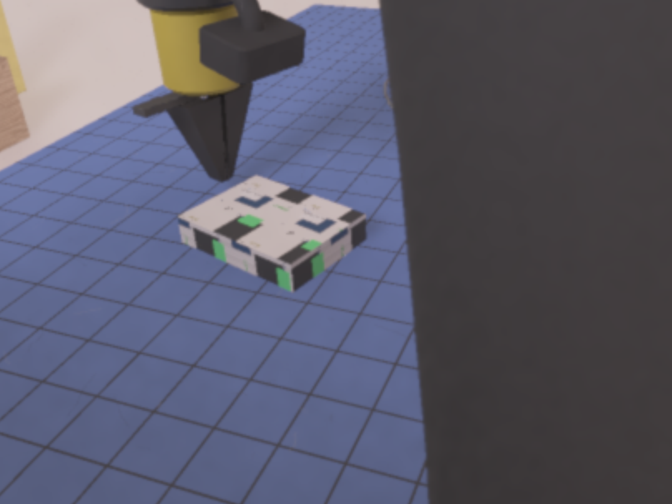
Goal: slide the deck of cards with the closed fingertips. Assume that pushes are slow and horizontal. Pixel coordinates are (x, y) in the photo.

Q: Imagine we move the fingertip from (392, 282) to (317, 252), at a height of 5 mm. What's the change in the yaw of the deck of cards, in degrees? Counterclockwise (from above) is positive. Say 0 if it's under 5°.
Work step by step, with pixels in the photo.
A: In the photo, it goes mostly left.
The center of mass is at (273, 228). Projected to the push's height, it's at (273, 234).
The push's line passes through the center of mass.
Pushing left, through the center of mass, slides it with almost no turn.
Answer: 0
